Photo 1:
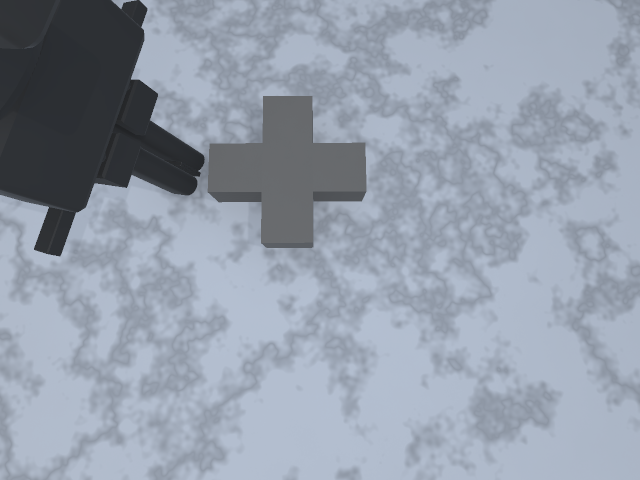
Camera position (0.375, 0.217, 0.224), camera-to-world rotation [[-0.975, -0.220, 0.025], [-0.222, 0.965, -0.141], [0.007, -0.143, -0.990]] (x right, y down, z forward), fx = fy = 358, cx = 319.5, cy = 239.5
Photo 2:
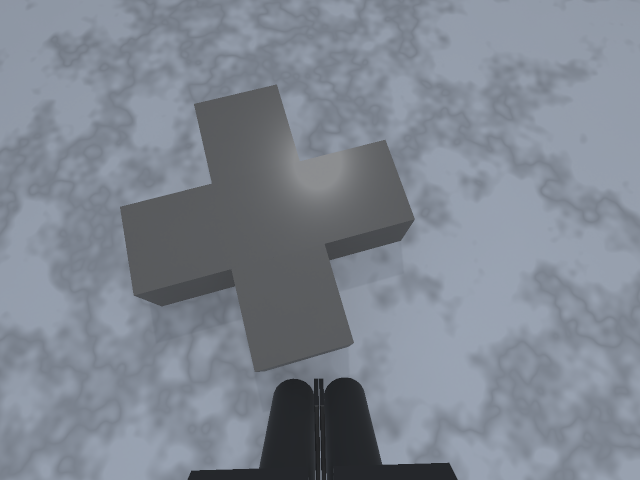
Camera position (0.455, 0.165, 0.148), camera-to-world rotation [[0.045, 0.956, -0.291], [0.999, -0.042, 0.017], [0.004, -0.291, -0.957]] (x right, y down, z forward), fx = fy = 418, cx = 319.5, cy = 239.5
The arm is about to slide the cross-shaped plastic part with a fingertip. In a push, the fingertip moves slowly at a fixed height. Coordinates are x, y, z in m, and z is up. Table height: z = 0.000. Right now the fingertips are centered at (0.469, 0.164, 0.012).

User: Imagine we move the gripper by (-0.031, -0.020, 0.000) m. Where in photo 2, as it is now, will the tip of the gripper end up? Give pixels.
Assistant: (252, 312)

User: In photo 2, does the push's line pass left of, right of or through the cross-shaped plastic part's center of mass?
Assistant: Left of it

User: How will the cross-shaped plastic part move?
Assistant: It slides, and turns clockwise by about 20° (seen from above).
